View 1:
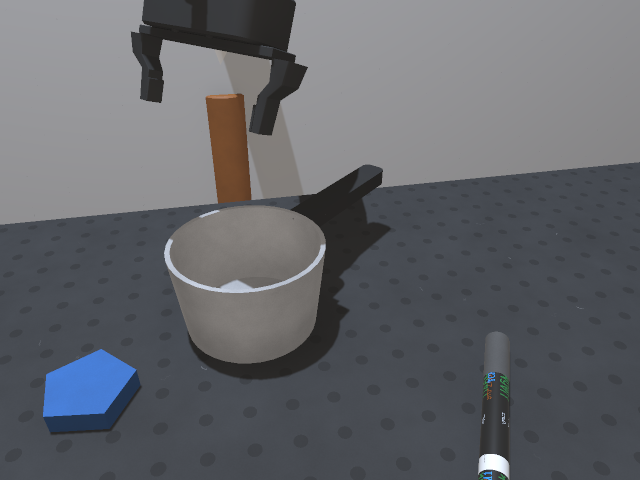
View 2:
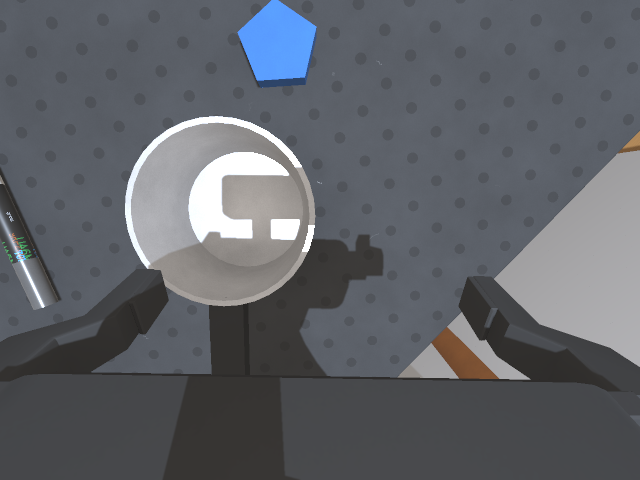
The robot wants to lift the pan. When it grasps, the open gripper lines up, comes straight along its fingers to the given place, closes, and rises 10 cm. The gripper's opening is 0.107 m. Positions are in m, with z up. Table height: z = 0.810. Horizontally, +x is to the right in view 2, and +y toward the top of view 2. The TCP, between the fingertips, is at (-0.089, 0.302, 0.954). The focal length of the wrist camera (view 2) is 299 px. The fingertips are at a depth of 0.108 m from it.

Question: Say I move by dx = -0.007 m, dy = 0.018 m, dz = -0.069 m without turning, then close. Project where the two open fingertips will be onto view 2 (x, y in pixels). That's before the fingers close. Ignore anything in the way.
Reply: (211, 219) and (395, 224)

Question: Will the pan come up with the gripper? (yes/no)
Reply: no
